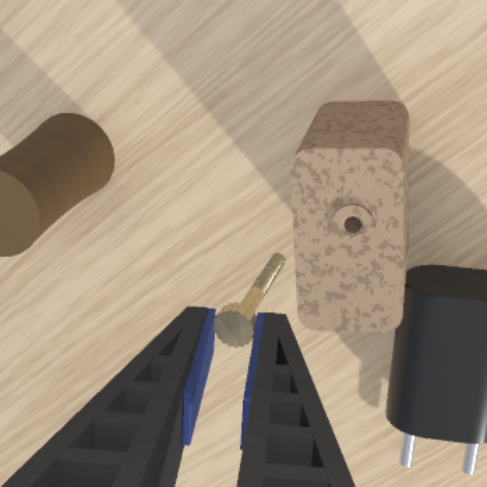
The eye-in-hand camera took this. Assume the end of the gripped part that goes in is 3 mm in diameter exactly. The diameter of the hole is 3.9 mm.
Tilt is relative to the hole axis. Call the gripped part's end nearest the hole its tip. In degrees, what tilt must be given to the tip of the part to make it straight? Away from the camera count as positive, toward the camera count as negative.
+5°
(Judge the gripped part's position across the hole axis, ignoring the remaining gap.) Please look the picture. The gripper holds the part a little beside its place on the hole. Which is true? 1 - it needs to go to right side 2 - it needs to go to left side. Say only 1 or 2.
1
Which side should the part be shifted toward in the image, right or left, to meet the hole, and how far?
Right, 12.4 mm
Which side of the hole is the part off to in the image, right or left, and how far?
Left, 12.4 mm
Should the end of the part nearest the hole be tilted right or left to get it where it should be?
left
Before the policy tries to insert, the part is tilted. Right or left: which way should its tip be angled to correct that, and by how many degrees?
Left, 6 degrees
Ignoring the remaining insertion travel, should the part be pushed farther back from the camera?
Yes.
